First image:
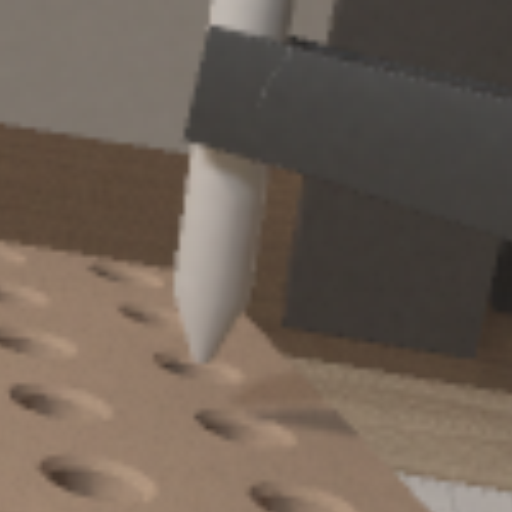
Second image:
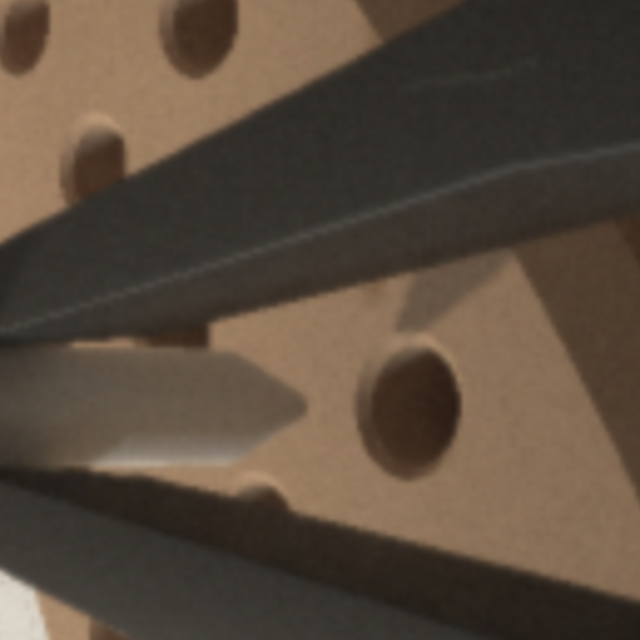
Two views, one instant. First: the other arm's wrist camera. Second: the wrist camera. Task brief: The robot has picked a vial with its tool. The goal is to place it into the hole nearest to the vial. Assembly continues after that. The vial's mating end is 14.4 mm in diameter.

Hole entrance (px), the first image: x=245, y=428
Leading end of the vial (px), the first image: x=202, y=360
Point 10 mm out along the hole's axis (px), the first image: x=258, y=378
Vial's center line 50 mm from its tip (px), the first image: x=240, y=91
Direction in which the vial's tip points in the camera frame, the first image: [-0.12, 0.96, 0.25]
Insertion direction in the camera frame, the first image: [-0.21, 0.94, 0.28]
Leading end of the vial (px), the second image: x=299, y=406
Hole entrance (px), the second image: x=407, y=405
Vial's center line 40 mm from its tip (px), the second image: x=50, y=406
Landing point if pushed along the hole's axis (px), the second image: x=346, y=406
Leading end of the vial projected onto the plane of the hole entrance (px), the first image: x=189, y=410

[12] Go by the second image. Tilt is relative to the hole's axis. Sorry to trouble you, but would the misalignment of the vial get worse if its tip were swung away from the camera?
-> No

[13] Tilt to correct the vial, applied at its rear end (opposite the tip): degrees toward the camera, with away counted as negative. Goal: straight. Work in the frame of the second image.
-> 6°

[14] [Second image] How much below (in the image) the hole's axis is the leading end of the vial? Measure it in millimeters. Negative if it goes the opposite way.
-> +0.1

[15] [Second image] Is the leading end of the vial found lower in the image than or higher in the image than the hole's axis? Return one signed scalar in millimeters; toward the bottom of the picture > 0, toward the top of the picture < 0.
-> +0.1

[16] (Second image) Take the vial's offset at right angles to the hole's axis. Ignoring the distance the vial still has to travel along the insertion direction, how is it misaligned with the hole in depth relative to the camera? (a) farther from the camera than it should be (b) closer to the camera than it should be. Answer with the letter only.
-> a

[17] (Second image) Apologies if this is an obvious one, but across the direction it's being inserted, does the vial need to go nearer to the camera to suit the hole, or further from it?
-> nearer

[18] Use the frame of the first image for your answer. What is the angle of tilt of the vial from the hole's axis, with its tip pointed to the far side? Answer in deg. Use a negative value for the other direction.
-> -1
